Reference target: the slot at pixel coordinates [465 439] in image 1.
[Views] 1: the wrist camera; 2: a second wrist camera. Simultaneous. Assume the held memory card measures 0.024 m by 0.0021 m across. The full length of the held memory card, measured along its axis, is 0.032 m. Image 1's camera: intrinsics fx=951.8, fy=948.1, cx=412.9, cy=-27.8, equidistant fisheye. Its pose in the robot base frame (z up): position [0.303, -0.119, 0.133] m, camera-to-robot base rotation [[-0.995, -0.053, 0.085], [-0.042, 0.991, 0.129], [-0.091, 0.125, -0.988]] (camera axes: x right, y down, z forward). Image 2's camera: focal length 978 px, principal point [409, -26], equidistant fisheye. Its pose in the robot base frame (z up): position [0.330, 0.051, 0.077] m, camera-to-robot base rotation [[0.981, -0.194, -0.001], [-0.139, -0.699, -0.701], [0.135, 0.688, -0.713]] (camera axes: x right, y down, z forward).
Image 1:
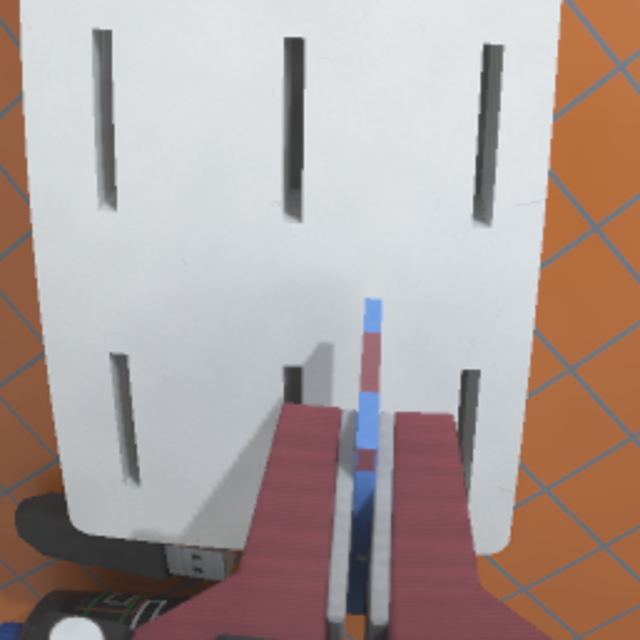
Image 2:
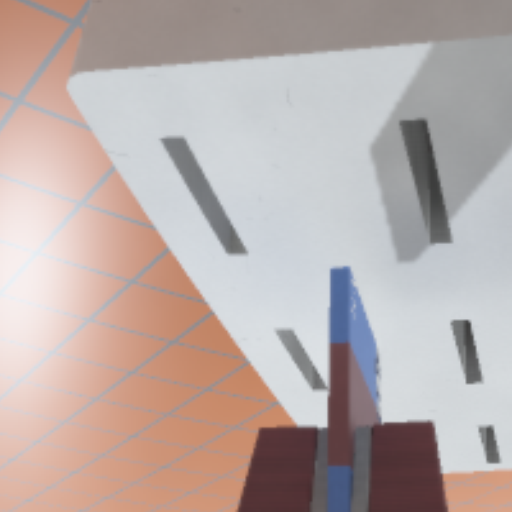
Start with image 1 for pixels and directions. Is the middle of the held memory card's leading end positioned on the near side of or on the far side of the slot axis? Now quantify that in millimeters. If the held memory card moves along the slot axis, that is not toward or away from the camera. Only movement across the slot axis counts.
Near side, 16.8 mm
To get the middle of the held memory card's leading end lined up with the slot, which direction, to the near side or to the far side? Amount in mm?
Far side, 16.8 mm
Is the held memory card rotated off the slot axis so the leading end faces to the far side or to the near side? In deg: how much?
0°
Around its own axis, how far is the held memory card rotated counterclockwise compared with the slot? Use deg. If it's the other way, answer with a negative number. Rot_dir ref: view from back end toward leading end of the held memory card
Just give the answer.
-2
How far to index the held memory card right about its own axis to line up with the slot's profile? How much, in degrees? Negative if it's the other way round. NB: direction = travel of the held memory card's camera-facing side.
-2
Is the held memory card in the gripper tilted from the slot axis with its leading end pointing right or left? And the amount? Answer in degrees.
Right, 2°
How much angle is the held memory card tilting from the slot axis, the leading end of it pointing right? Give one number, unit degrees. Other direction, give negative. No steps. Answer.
+2
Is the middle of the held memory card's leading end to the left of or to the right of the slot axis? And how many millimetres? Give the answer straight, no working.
Left, 12.3 mm
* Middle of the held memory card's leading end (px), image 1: [368, 377]
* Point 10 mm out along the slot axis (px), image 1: [472, 481]
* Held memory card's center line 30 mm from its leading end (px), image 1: [361, 525]
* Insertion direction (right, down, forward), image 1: [-0.05, -0.13, 0.99]
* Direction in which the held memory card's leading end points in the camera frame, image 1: [-0.02, -0.13, 0.99]
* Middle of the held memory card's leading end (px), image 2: [357, 313]
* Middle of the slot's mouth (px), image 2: [207, 201]
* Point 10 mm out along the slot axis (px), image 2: [196, 281]
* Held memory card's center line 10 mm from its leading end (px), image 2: [357, 393]
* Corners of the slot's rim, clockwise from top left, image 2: [159, 137], [183, 136], [248, 254], [227, 254]
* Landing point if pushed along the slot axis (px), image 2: [358, 260]
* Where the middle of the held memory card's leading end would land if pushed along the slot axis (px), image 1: [368, 350]
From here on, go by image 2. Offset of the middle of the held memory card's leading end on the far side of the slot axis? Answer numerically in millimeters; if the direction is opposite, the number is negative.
+10.6
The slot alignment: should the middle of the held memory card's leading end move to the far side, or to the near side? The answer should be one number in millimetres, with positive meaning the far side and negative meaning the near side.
-10.6
